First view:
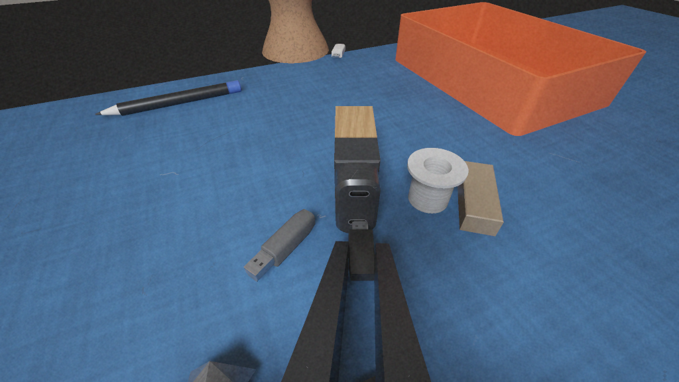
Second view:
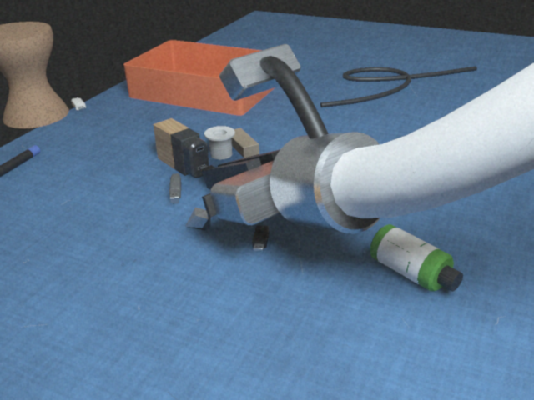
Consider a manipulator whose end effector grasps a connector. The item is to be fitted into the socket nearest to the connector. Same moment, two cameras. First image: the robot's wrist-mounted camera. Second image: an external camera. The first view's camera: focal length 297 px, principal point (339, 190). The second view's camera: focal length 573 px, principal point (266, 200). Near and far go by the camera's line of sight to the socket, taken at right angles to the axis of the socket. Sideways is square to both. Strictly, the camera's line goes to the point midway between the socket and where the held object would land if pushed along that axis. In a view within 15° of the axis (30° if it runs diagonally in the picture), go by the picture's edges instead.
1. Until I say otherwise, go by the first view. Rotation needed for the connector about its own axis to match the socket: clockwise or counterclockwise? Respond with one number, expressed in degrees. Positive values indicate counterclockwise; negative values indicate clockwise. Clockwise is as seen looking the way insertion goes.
-2
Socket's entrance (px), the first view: (357, 222)
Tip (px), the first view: (359, 222)
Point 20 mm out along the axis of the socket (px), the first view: (359, 254)
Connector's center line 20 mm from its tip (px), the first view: (361, 255)
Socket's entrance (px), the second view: (201, 167)
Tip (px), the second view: (202, 167)
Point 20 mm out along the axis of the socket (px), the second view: (213, 174)
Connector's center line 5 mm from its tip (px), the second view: (205, 168)
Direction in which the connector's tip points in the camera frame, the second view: [-0.64, -0.40, 0.66]
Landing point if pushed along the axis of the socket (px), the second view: (202, 167)
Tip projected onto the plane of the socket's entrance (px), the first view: (359, 222)
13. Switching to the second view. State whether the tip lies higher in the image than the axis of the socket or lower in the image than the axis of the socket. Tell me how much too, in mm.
Higher, 0.8 mm
